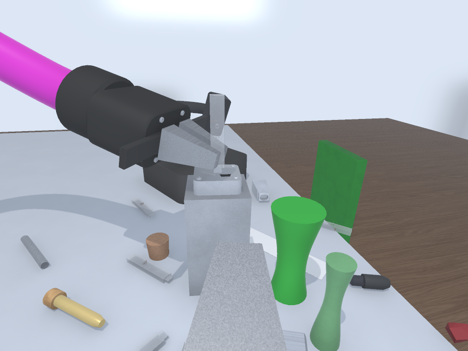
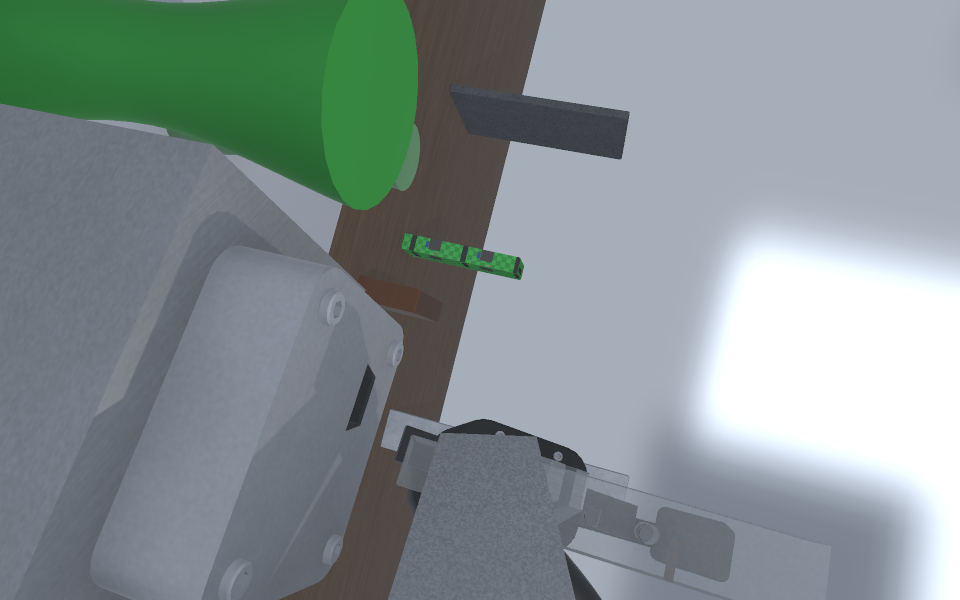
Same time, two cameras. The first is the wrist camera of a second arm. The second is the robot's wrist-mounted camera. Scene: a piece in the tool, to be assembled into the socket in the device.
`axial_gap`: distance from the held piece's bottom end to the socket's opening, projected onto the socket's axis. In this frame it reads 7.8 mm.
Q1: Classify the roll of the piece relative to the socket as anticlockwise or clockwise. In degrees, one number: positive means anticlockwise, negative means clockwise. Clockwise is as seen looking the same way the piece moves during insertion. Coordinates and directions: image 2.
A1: -1
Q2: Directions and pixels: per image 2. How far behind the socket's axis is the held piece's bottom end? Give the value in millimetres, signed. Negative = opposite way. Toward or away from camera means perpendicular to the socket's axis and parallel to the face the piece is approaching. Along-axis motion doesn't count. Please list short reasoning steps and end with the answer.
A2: Image 2: leading end at (406, 459), socket at (362, 399)
Image 1: leading end at (217, 172), socket at (225, 175)
Let g be the gap along the axis, d the offset away from image 2's camera, and s the offset downward in image 2
s ≈ 7.9 mm
In image 2 it looks 10.7 mm out along the axis: 0.94 g + 0.34 d - 0.01 s = 10.7
In image 1 it looks 3.0 mm out along the axis: 0.92 g - 0.39 d - 0.02 s = 3.0
Solving: g = 7.8 mm, d = 10.2 mm
So: 10.2
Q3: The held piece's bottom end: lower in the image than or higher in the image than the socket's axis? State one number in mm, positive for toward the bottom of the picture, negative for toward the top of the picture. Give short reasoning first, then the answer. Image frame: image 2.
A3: Leading end at (406, 459), socket at (362, 399)
Gap along the axis ≈ 7.8 mm
Pushed straight in, it lands at (366, 448)
Its miss has a component of 45.8 px toward the bottom of the picture
Scale that way ≈ 5.83 px/mm
Offset = 45.8 / 5.83 = 7.9 mm
So: 7.9
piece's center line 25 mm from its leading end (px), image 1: (217, 146)
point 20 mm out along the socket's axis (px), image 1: (225, 156)
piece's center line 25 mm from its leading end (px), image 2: (540, 500)
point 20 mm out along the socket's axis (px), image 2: (474, 430)
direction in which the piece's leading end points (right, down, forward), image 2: [-0.95, -0.23, 0.20]
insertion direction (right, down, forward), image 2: [-0.95, -0.22, 0.20]
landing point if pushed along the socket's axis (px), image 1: (217, 179)
